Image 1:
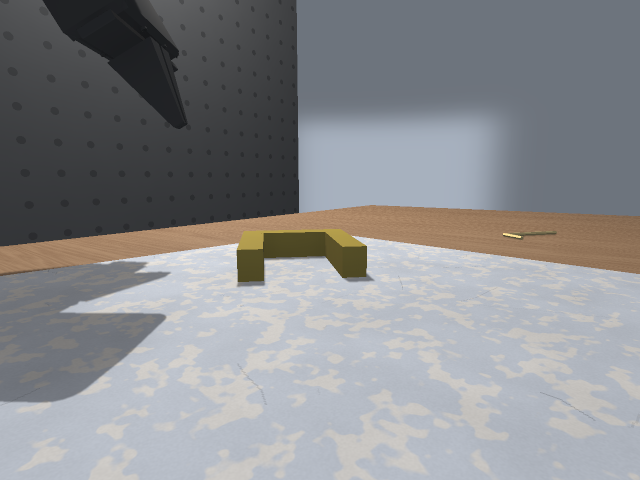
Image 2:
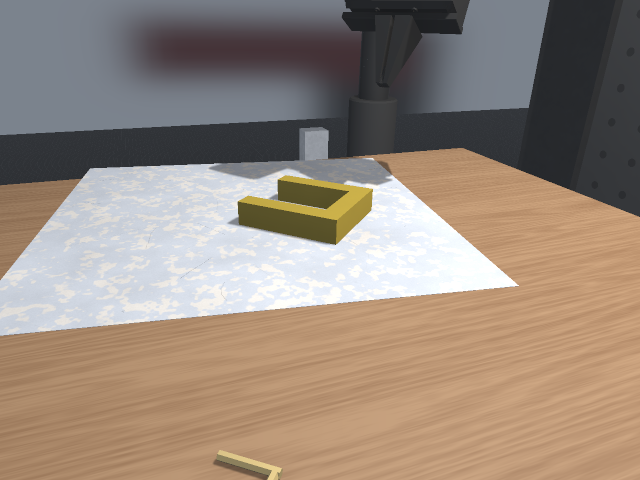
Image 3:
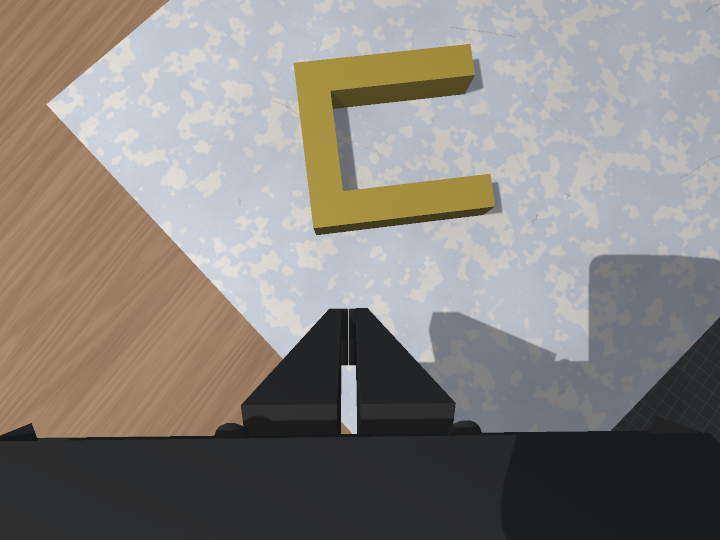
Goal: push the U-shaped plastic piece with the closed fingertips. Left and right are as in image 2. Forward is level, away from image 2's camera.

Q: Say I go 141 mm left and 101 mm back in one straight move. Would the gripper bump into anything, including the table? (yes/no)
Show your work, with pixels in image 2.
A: Path of the gripper's tip: [382, 85] to [191, 100]
Height above the table: 100 mm to 100 mm
Nothing is in the way.
Answer: no
